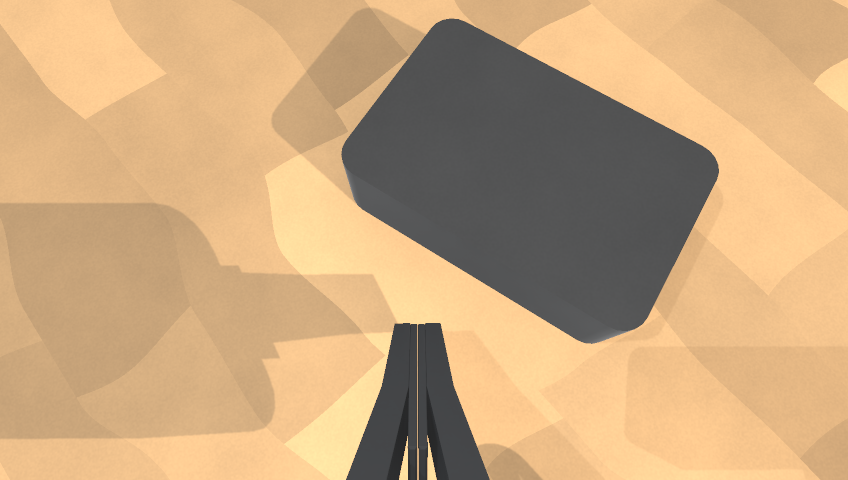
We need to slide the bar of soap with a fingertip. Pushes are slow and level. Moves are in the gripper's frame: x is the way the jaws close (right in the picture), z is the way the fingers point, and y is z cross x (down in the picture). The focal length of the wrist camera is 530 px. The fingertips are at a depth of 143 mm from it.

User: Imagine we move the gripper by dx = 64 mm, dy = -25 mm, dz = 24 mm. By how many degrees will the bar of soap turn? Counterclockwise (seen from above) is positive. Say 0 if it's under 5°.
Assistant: 37

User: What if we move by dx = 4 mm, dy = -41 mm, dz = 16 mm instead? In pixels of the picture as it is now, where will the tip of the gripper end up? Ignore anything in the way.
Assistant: (431, 176)

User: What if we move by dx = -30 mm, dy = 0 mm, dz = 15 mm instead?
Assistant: (314, 311)

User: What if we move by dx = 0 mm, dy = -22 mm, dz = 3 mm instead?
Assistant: (417, 264)

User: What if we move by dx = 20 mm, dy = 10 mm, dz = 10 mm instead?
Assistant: (485, 351)
